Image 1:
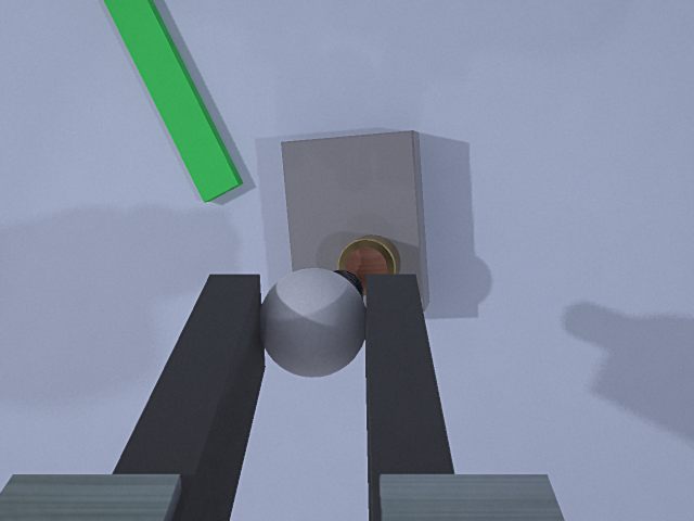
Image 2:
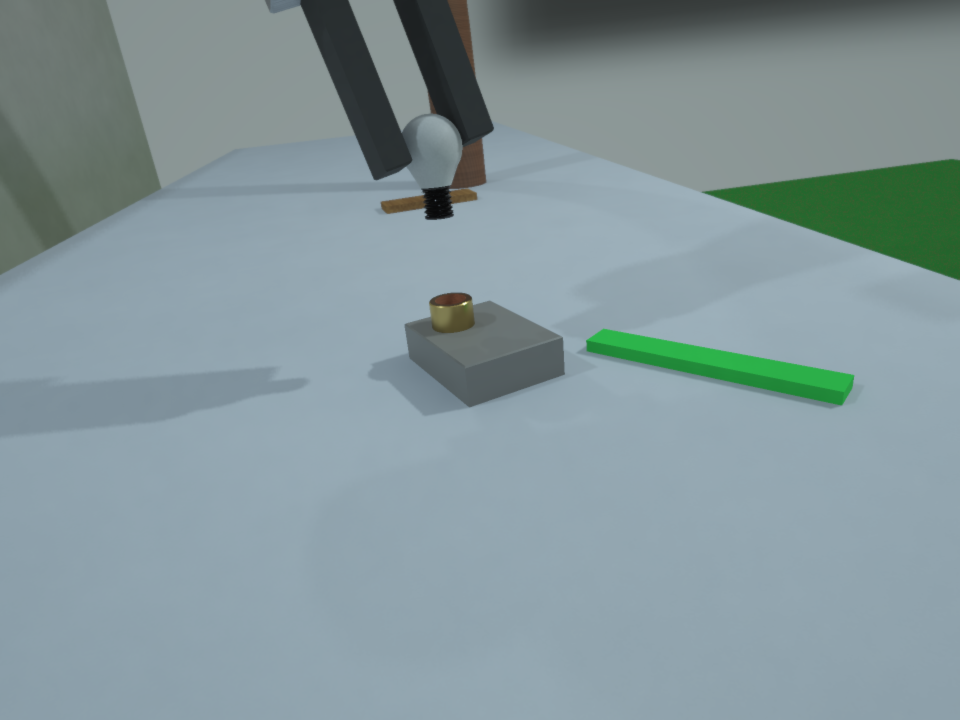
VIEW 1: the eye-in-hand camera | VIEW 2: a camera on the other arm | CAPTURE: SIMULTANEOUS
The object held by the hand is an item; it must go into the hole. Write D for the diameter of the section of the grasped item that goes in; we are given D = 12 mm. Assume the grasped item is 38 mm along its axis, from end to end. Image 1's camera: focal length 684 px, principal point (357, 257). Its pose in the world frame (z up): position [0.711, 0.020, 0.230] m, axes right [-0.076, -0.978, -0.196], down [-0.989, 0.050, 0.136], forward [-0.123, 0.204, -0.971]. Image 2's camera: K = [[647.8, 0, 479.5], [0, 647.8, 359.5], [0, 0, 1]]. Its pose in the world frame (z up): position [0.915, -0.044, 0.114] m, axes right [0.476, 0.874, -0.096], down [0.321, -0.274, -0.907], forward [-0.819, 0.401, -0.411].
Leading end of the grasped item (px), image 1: (342, 291)
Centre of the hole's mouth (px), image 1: (366, 268)
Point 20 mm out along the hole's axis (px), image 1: (352, 279)
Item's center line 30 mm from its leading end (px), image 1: (308, 327)
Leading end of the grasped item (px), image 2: (439, 217)
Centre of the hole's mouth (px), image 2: (450, 299)
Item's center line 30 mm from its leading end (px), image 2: (429, 137)
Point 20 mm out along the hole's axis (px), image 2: (444, 252)
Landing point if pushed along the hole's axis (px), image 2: (449, 298)
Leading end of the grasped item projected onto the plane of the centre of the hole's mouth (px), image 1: (366, 271)

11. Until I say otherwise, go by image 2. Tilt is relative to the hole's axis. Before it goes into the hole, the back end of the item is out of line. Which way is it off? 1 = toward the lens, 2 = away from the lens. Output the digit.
2

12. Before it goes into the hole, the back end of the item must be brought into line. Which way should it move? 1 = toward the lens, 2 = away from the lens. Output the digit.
1

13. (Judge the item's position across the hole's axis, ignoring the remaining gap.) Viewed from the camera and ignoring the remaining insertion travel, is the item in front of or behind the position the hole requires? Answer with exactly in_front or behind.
behind

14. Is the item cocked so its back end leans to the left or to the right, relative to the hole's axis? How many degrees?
0 degrees

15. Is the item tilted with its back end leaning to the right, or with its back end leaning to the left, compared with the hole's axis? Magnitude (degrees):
0 degrees
